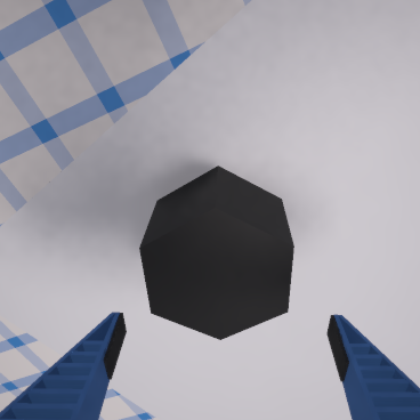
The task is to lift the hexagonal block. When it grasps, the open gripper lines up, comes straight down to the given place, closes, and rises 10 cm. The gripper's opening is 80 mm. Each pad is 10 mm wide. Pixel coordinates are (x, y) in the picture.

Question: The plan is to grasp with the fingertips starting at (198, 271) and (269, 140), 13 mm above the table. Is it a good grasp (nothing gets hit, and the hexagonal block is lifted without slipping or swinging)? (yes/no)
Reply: no
